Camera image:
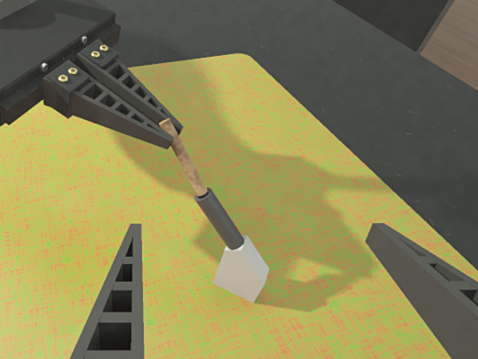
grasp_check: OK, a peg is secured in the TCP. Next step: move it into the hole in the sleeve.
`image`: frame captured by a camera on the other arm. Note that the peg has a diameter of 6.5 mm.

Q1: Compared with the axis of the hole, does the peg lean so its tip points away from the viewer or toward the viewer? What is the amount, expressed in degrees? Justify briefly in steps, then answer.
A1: If it were straight, the peg would be seen about 62° from end-on
It's seen about 67° from end-on
Its tail end leans 67 - 62 = 5° away from the viewer, so its tip points toward the viewer
Answer: 5 degrees toward

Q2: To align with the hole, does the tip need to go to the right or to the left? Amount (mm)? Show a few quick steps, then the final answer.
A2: Tip at [202, 192], hole at [202, 194]
Gap along the axis ≈ 1.7 mm
Pushed straight in, it lands at [203, 195]
Its miss has a component of 0.3 px to the right
Scale that way ≈ 1.73 px/mm
Offset = 0.3 / 1.73 = 0.2 mm
Answer: 0.2 mm left

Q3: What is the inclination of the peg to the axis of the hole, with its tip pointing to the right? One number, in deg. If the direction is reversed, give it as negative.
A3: -6
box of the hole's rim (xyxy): [197, 190, 207, 198]
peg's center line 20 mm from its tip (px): [186, 163]
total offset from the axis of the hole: 1.3 mm
